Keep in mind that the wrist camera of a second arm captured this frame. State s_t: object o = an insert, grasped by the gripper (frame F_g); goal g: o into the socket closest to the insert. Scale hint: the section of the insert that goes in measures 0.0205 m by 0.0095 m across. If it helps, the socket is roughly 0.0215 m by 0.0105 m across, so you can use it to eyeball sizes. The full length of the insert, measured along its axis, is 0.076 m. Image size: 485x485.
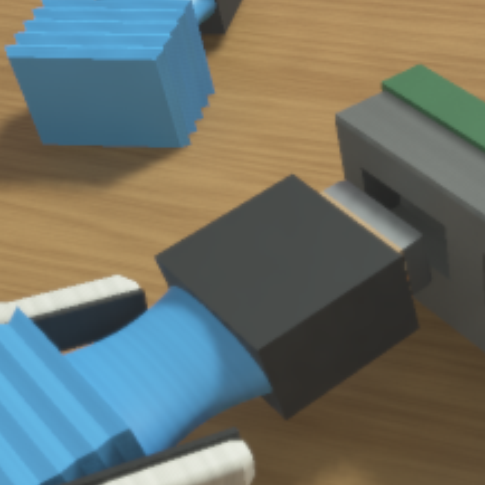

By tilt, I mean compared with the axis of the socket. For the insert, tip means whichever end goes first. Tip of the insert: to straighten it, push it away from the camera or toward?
Away
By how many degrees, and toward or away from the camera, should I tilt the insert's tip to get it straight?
4 degrees, away from the camera.
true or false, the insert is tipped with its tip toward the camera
true
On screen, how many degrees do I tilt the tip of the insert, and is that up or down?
4°, down
